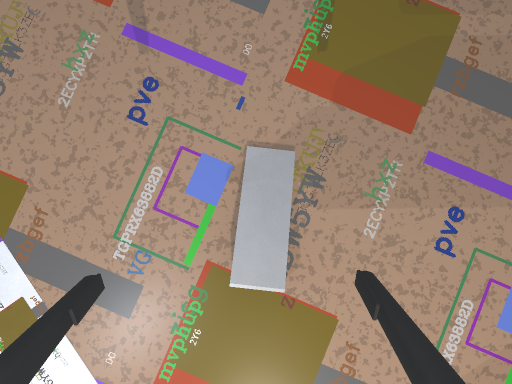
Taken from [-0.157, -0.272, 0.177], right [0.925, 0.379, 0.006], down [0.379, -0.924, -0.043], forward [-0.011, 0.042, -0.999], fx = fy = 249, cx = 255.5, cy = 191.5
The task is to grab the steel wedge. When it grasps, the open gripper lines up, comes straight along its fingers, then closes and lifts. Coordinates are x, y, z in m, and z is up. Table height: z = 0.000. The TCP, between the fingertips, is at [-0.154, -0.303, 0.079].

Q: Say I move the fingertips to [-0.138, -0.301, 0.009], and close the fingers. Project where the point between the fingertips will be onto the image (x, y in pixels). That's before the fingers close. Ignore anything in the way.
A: [264, 252]

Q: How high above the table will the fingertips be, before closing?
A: 0.009 m

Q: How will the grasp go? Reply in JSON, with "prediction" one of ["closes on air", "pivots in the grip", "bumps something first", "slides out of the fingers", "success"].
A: {"prediction": "success"}

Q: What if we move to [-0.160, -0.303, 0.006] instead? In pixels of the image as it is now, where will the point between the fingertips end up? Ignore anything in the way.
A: [233, 243]

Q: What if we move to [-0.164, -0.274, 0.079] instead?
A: [234, 200]

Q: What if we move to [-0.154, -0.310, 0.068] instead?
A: [226, 286]

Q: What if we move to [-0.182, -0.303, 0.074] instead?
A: [169, 249]

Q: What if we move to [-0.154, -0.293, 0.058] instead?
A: [242, 244]

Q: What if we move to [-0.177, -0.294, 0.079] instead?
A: [185, 233]

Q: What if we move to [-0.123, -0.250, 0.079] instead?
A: [355, 183]
